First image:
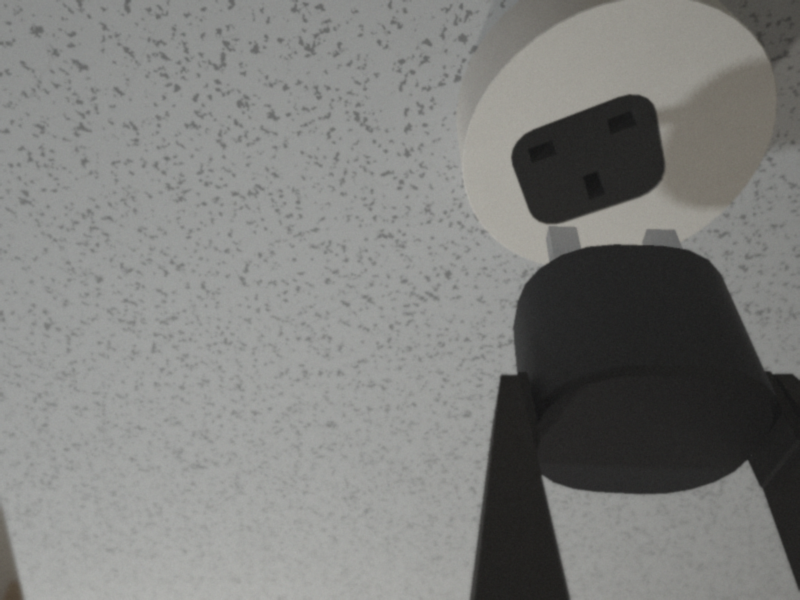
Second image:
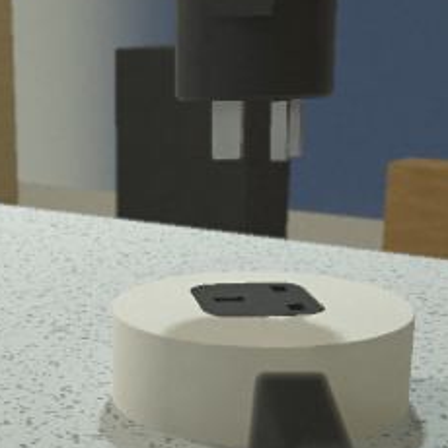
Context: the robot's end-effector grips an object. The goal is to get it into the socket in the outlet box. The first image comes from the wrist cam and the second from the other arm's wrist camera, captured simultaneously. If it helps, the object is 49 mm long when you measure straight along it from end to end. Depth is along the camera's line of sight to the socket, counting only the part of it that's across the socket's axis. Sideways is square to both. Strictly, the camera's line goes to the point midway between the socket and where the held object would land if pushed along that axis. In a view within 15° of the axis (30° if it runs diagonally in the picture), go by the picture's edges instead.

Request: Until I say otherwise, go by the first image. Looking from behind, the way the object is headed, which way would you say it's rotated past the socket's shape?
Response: Clockwise.

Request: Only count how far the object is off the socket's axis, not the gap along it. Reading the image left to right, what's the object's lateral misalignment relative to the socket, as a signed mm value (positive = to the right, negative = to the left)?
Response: -6.2 mm

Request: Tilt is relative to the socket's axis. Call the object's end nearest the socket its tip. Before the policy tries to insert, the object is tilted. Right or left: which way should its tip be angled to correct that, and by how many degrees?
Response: Left, 3.6 degrees

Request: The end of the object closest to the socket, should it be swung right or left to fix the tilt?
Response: It should be swung left.
